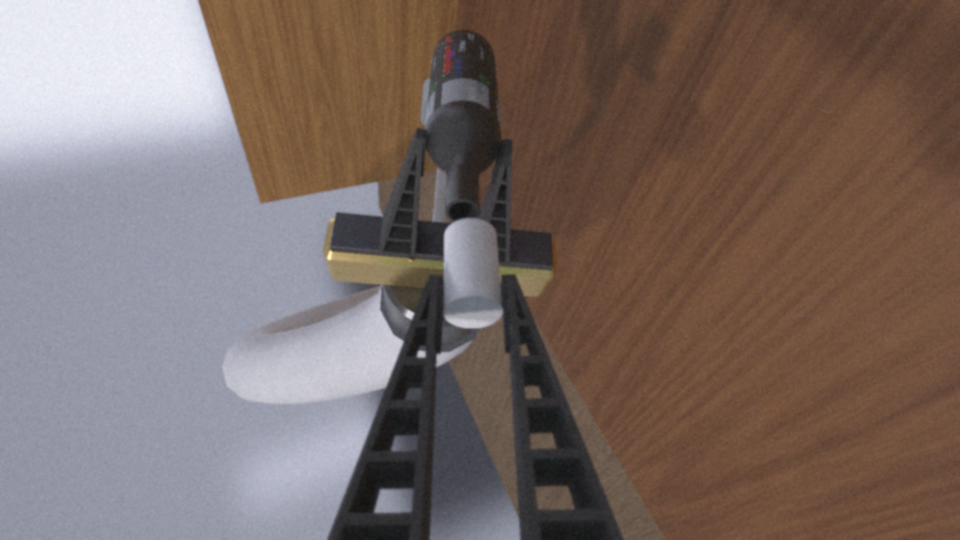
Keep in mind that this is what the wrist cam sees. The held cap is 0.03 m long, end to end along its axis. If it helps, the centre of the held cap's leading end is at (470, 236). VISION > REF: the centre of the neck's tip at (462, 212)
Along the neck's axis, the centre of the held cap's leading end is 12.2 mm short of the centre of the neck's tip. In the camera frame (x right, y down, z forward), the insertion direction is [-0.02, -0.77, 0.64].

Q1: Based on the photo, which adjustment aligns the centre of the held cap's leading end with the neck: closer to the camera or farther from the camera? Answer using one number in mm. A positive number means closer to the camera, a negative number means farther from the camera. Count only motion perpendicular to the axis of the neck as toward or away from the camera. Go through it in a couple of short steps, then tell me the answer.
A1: Leading end at (470, 236), neck at (462, 212)
Gap along the axis ≈ 12.2 mm
Pushed straight on, it lands at (470, 210)
Its miss has a component of 2.3 px closer to the camera
Scale that way ≈ 2.15 px/mm
Offset = 2.3 / 2.15 = 1.1 mm
Answer: -1.1

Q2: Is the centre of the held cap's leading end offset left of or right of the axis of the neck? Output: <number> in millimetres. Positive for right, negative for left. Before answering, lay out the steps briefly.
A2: Leading end at (470, 236), neck at (462, 212)
Gap along the axis ≈ 12.2 mm
Pushed straight on, it lands at (470, 210)
Its miss has a component of 7.7 px right
Scale that way ≈ 2.92 px/mm
Offset = 7.7 / 2.92 = 2.6 mm
Answer: 2.6

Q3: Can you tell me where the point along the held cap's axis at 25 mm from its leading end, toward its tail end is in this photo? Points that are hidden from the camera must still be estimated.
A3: (472, 299)

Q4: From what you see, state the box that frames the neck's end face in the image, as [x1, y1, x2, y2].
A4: [445, 199, 479, 225]

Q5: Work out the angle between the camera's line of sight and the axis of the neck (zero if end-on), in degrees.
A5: 43 degrees

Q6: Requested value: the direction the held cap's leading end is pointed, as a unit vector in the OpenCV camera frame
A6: [-0.04, -0.78, 0.62]

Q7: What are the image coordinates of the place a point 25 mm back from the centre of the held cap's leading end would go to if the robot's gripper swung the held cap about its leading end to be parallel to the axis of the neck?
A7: (470, 297)
